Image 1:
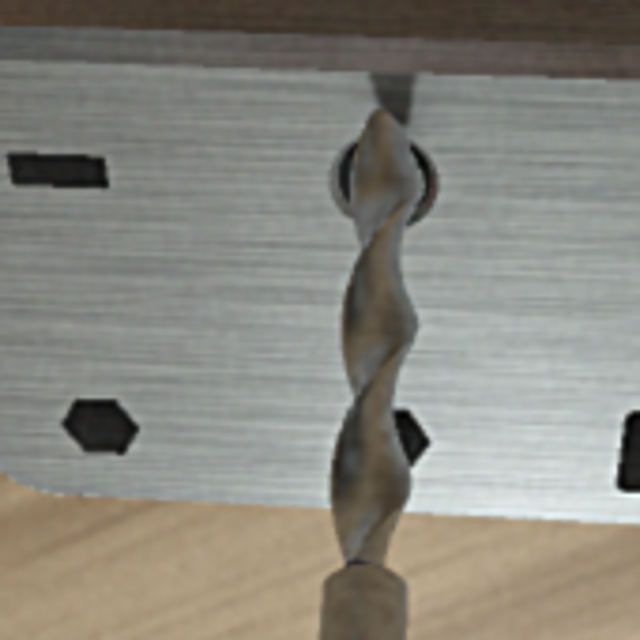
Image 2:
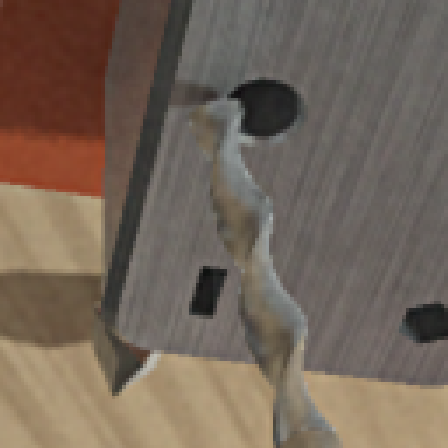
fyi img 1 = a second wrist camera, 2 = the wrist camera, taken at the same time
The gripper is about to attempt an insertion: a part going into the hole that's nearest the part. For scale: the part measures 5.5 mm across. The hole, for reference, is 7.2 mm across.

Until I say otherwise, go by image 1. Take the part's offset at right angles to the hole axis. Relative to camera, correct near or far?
Far
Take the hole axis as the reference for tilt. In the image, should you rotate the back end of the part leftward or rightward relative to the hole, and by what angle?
Leftward, 3°
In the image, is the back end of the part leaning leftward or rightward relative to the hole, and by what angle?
Rightward, 3°
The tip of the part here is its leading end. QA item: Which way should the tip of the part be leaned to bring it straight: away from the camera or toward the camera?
The tip should be leaned 9° away from the camera.
